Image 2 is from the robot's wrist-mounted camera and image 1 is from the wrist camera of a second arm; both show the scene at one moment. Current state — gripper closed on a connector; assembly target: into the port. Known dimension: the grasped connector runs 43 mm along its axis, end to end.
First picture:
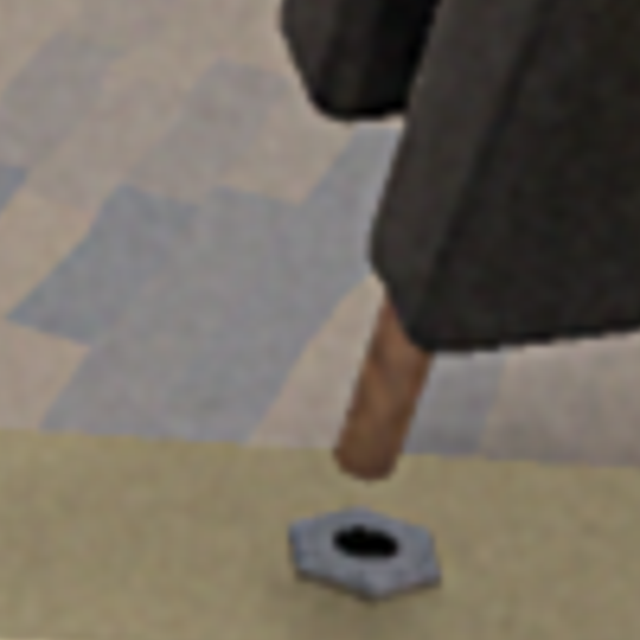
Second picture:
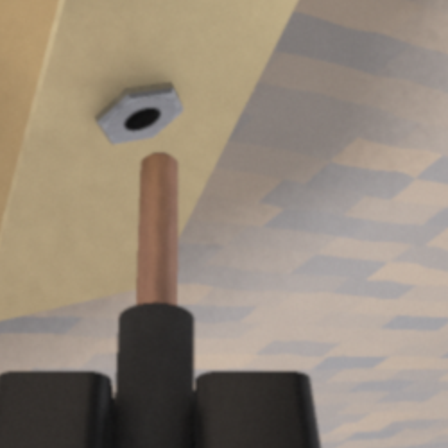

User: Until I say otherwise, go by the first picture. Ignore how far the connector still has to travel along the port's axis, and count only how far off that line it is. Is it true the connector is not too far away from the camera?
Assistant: Yes
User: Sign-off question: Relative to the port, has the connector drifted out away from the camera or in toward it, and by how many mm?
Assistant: In toward the camera, 1 mm
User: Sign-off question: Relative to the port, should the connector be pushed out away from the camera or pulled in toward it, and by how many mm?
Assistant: Out away from the camera, 1 mm
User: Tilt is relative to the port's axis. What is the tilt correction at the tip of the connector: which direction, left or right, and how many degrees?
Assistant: Right, 6°
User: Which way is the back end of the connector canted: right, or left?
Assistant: It's canted right.
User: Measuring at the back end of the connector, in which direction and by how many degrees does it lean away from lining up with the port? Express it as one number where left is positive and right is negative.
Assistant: -6°
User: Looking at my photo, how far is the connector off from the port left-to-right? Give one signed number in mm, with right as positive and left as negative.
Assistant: -1 mm
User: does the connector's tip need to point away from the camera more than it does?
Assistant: no
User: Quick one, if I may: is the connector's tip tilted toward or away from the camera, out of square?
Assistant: Away
